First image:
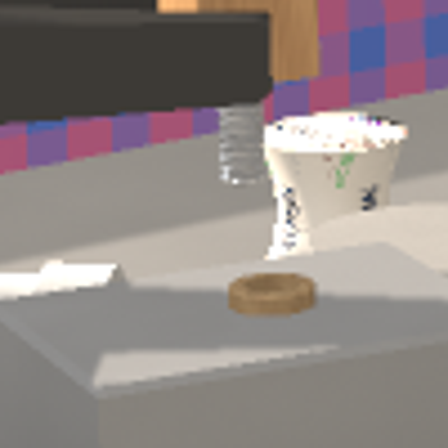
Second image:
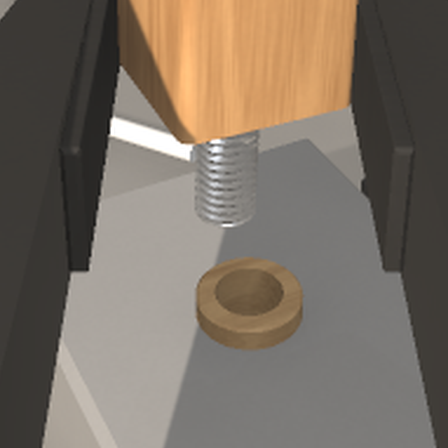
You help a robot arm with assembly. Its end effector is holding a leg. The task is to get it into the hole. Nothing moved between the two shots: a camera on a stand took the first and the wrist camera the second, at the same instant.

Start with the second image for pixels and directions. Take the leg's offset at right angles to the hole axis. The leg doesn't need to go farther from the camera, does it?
Yes, it does.
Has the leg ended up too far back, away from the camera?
No
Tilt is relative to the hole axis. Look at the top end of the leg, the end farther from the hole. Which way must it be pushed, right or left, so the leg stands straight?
Left
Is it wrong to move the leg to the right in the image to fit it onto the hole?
No
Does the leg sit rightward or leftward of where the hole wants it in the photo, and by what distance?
Leftward, 3.3 mm
